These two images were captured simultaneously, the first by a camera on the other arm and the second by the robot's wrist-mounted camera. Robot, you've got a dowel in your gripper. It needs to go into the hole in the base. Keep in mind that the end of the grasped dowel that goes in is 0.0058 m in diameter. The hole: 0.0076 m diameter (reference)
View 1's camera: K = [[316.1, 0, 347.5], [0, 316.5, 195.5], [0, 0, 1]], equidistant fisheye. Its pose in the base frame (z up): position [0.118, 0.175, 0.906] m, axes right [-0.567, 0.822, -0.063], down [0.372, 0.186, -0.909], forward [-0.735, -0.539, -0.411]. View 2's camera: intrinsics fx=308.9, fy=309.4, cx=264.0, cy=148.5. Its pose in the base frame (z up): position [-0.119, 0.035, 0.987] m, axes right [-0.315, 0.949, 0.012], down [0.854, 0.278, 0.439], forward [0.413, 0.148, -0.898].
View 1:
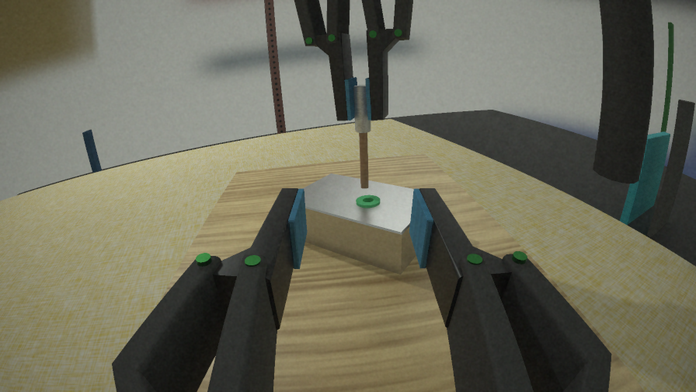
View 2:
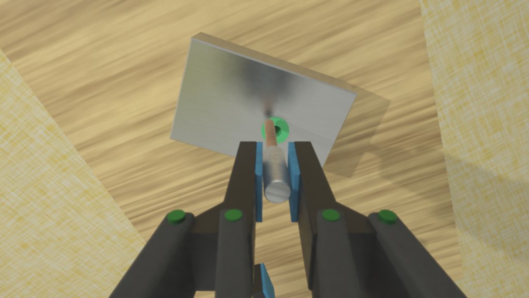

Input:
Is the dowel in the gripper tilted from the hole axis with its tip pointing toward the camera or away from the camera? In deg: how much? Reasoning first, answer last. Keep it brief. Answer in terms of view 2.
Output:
Tip at (269, 123)
50 mm back along its center line: (274, 164)
If it were straight, that would be at (272, 164)
The difference has a component of 0.1 px away from the camera
At about 1.98 px/mm, that's 0.1 / 1.98 = 0.1 mm
Its tail end leans asin(0.1 / 50) = 0° that way
Final answer: 0 degrees

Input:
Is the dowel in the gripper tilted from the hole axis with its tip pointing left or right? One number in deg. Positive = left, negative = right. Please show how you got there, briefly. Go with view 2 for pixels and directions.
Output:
Tip at (269, 123)
50 mm back along its center line: (274, 164)
If it were straight, that would be at (272, 164)
The difference has a component of 2.3 px right
At about 2.26 px/mm, that's 2.3 / 2.26 = 1.0 mm
Its tail end leans asin(1.0 / 50) = 1° that way, so its tip points left
Final answer: 1

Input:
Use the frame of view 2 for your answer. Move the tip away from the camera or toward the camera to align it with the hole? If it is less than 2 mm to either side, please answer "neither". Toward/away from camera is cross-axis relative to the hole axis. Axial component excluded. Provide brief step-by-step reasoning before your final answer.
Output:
View 2: tip at (269, 123), hole at (275, 131)
View 1: tip at (364, 187), hole at (368, 200)
Let g be the gap along the axis, d the offset away from view 2's camera, and s the offset to the right in view 2
s ≈ -3.3 mm
In view 2 it looks -5.0 mm out along the axis: 0.39 g + 0.92 d + 0.02 s = -5.0
In view 1 it looks 9.3 mm out along the axis: 0.9 g - 0.42 d - 0.06 s = 9.3
Solving: g = 6.4 mm, d = -8.1 mm
Final answer: Away

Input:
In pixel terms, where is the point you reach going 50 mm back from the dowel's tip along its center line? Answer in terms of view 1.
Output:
(362, 118)

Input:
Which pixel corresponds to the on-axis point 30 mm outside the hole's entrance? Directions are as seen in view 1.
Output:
(366, 159)

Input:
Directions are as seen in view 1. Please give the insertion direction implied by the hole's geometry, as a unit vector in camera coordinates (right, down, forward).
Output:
[0.06, 0.91, 0.41]

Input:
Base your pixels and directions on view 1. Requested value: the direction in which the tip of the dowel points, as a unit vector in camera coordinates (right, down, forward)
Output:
[0.04, 0.91, 0.42]

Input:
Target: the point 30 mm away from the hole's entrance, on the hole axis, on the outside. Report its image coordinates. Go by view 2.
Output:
(277, 153)

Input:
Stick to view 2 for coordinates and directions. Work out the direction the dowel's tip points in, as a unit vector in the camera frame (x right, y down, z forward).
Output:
[-0.03, -0.44, 0.90]

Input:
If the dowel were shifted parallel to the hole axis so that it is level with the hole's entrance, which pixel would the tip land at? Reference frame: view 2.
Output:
(268, 119)

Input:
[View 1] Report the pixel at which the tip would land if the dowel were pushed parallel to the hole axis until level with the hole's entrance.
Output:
(365, 195)

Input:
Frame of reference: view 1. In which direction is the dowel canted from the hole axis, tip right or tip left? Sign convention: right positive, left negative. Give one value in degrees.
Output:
-1

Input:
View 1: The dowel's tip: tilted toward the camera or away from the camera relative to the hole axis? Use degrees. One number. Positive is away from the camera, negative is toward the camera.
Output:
0
